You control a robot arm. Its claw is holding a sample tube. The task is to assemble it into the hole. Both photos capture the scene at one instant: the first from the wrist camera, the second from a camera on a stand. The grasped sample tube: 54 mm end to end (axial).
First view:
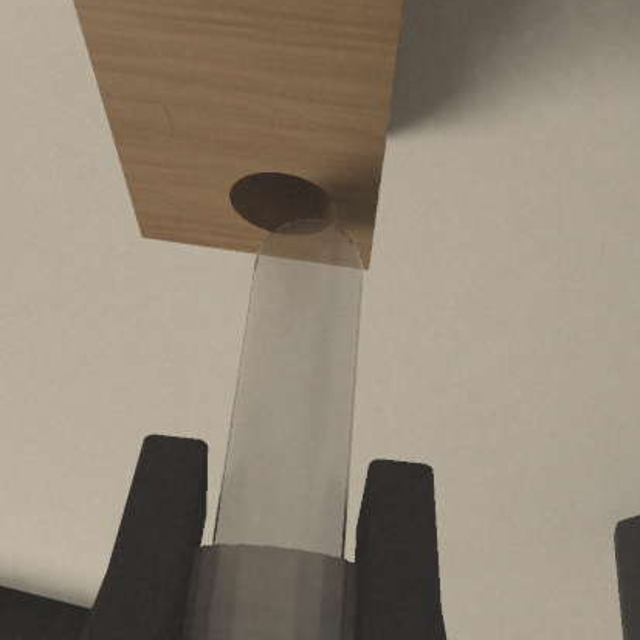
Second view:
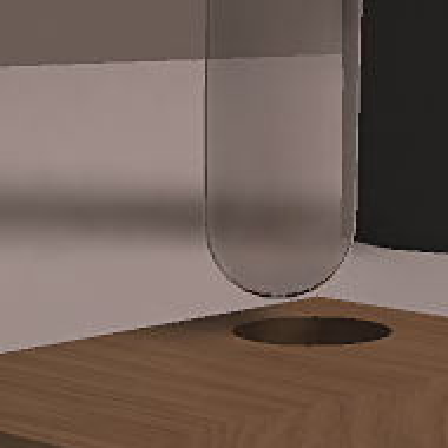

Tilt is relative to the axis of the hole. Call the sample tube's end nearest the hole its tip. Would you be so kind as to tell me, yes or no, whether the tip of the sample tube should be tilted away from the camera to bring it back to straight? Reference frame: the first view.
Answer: Yes

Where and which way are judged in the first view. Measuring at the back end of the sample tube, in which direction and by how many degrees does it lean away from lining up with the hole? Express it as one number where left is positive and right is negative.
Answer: -4°

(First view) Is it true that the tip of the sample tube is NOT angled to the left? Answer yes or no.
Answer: no

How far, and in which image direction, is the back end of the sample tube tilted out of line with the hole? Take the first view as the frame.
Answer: 4° to the right

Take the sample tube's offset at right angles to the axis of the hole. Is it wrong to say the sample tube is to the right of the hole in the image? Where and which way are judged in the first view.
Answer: No

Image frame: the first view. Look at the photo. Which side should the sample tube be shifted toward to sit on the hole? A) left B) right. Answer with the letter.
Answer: A

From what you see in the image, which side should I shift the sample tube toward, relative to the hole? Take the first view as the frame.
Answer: The left
